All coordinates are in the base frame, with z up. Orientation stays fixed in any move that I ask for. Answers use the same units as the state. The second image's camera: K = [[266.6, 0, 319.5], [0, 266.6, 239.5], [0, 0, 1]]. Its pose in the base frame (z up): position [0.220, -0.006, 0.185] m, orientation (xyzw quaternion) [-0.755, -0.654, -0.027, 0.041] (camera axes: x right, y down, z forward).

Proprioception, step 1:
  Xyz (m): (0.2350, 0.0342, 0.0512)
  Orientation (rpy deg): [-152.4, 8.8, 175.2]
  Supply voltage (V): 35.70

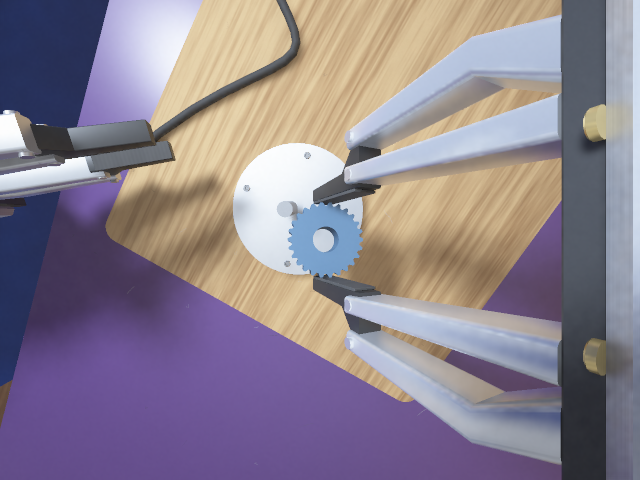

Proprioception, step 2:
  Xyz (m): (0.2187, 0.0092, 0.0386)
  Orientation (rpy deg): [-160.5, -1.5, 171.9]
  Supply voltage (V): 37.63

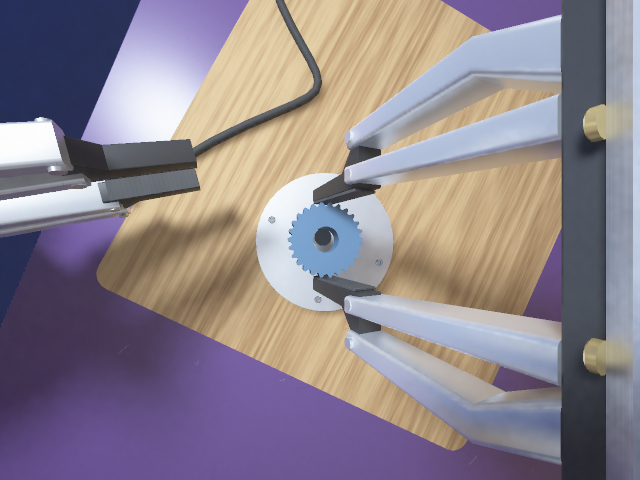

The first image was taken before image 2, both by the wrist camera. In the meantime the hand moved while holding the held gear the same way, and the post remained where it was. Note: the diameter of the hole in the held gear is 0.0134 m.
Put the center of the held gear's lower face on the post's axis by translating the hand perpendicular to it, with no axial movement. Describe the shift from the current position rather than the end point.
(-0.0021, 0.0011, 0.0000)
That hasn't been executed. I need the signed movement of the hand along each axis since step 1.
(-0.0163, -0.0250, -0.0126)
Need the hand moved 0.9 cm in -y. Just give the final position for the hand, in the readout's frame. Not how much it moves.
(0.2187, 0.0002, 0.0386)
